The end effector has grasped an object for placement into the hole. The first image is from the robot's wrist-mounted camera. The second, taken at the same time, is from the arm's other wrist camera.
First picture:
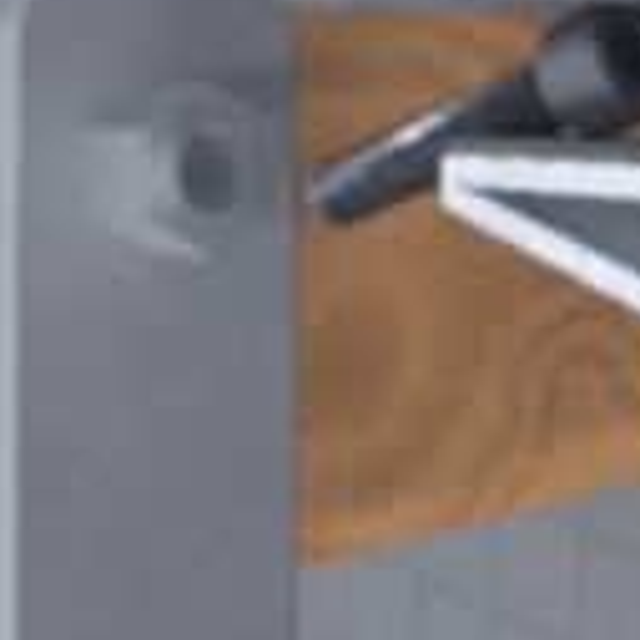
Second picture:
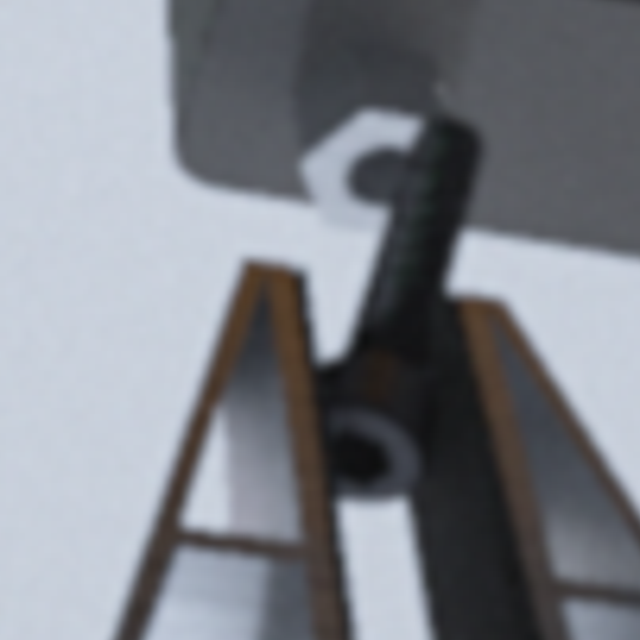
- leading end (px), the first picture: [335, 194]
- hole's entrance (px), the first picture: [214, 171]
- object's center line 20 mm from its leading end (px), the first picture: [480, 126]
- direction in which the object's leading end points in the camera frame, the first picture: [-0.66, 0.33, 0.68]
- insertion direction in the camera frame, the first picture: [-0.70, 0.03, 0.72]
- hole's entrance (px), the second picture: [384, 177]
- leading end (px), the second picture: [449, 144]
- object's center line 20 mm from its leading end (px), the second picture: [404, 295]
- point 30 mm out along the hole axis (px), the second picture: [432, 436]
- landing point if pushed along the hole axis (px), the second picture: [439, 104]
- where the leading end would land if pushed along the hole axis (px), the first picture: [298, 191]
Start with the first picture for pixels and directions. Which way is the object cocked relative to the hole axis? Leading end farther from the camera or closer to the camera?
farther
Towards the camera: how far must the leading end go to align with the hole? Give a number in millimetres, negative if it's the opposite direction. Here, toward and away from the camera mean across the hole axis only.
8.5
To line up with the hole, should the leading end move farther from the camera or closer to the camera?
closer
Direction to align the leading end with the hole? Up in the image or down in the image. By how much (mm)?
1.1 mm up
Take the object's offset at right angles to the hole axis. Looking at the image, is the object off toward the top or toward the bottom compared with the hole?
It's off toward the bottom of the image.
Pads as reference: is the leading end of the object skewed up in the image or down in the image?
down
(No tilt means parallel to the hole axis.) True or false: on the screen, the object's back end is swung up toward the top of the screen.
True
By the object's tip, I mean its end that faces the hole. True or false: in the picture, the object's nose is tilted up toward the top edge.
False
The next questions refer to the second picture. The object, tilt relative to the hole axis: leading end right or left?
right
